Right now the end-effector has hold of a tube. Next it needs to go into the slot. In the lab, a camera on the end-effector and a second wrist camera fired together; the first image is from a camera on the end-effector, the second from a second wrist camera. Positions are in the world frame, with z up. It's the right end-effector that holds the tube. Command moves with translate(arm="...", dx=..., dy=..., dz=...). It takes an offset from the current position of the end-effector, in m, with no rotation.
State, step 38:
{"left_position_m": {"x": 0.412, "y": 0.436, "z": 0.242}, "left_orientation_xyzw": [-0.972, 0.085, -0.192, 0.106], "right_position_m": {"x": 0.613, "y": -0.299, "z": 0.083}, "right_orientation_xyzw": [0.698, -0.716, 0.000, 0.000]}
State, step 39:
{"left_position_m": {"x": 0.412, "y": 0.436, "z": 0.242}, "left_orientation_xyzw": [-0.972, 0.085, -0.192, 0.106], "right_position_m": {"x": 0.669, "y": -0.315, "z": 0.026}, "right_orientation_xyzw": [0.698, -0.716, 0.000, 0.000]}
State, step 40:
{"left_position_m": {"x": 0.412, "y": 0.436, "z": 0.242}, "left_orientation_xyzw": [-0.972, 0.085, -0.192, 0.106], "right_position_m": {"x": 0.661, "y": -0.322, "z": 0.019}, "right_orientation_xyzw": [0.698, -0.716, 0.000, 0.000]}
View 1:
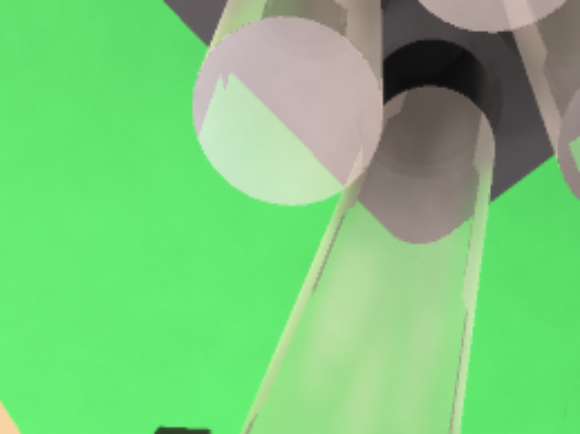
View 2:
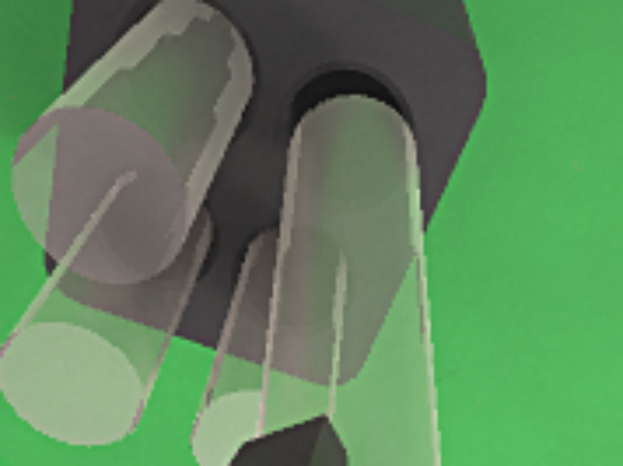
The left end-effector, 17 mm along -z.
translate(arm="left", dx=0.000, dy=0.000, dz=-0.017)

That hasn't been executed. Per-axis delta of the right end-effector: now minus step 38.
{"x": 0.048, "y": -0.023, "z": -0.064}

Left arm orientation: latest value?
[-0.972, 0.085, -0.192, 0.106]
